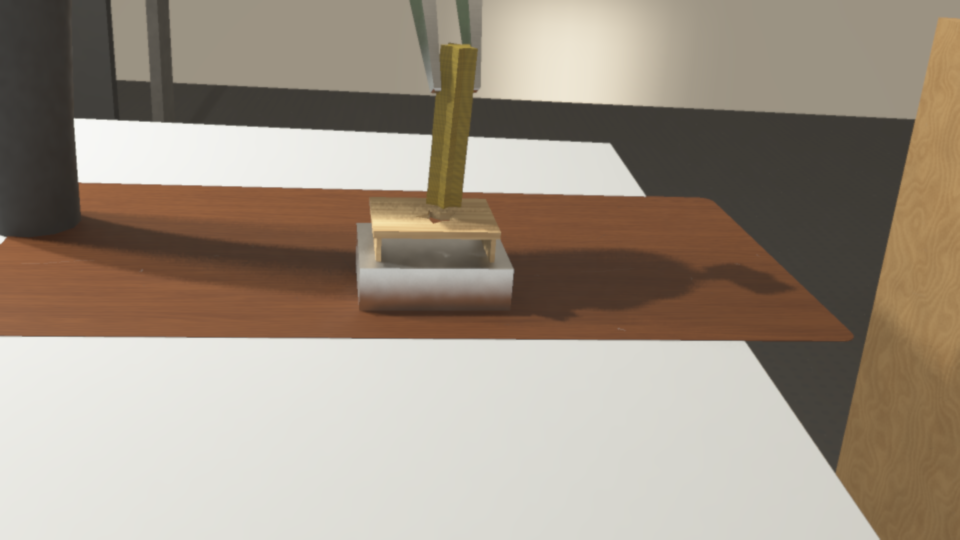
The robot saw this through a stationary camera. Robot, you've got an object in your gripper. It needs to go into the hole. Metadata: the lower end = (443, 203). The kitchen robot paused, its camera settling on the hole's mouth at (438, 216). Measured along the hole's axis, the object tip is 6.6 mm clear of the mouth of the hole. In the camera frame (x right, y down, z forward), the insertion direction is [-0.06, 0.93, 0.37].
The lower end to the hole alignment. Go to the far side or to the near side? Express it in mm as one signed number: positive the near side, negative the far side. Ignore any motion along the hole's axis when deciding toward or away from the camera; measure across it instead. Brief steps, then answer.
Lower end at (443, 203), hole at (438, 216)
Gap along the axis ≈ 6.6 mm
Pushed straight in, it lands at (443, 213)
Its miss has a component of 3.3 px to the far side
Scale that way ≈ 0.51 px/mm
Offset = 3.3 / 0.51 = 6.5 mm
Final answer: +6.5

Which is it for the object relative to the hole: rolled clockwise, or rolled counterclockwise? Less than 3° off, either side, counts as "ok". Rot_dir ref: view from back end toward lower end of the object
Counterclockwise

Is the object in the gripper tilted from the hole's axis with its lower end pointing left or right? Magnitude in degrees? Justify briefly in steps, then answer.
Lower end at (443, 203)
50 mm back along its center line: (451, 126)
If it were straight, that would be at (447, 126)
The difference has a component of 3.8 px right
At about 1.62 px/mm, that's 3.8 / 1.62 = 2.3 mm
Its back end leans asin(2.3 / 50) = 3° that way, so its lower end points left
Final answer: Left, 3°

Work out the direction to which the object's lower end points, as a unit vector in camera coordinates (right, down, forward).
[-0.11, 0.93, 0.35]

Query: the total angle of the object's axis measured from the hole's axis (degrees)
3°
